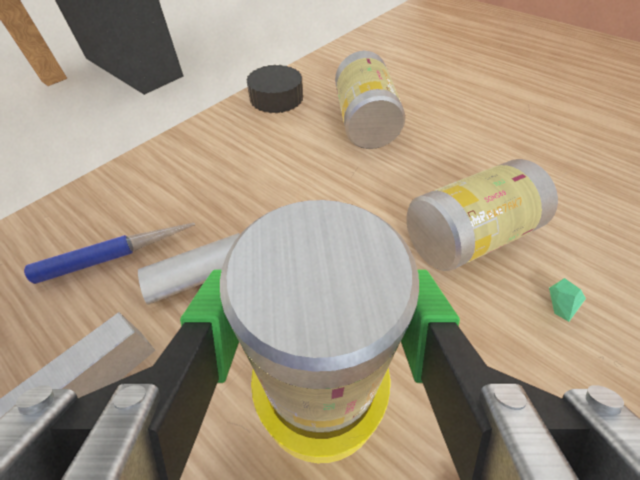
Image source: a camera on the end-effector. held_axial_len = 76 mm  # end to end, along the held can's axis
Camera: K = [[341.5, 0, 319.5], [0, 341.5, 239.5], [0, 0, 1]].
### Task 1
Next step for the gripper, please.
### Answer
It's lined up and straight, so push it straight in.

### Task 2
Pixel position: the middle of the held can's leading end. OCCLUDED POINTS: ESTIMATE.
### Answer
(320, 367)

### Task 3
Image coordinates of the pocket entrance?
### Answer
(320, 375)

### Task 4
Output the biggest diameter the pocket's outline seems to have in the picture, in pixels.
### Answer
116 px

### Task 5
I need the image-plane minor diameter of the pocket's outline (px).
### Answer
111 px

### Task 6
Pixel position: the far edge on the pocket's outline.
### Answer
(320, 322)

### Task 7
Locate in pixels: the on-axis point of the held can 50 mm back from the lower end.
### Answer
(320, 314)

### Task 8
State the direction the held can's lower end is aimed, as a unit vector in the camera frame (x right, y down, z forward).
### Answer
[0.01, 0.61, 0.79]

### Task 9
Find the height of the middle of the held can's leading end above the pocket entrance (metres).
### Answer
0.0100 m

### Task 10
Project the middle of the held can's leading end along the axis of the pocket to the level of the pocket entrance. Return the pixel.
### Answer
(320, 374)

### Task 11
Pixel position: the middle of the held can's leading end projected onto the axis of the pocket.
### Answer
(320, 368)
